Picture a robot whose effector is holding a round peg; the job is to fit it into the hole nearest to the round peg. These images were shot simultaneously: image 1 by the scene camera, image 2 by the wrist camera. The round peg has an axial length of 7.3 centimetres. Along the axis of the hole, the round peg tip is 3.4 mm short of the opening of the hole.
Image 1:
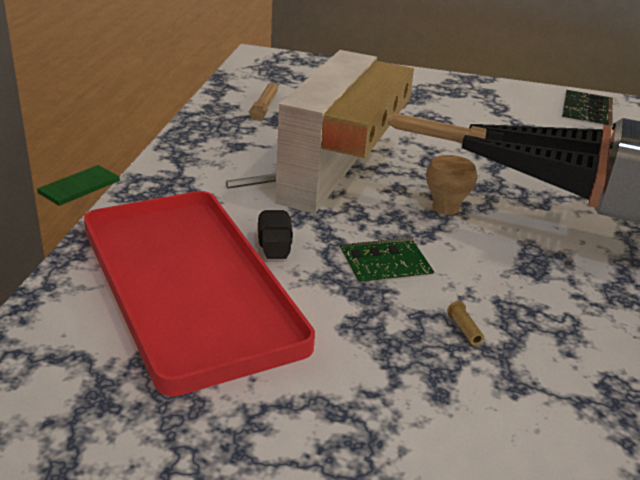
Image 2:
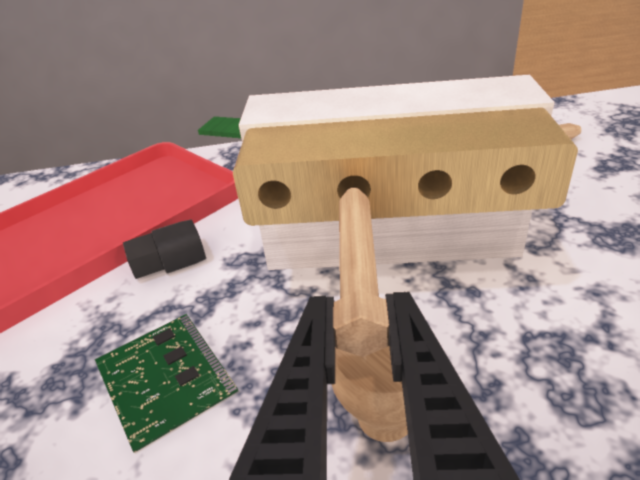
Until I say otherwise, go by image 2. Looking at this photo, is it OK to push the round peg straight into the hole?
Yes. It's lined up and straight, so push it straight in.
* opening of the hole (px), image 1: (384, 118)
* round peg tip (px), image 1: (388, 119)
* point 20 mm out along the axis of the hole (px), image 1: (409, 123)
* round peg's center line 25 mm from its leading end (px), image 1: (420, 126)
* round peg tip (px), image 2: (353, 194)
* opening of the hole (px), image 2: (353, 190)
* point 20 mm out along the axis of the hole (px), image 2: (355, 219)
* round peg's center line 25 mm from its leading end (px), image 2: (355, 233)
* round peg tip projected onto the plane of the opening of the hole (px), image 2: (353, 190)
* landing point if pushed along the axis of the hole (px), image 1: (384, 118)
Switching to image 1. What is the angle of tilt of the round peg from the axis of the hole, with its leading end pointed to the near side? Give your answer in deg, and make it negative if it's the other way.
0
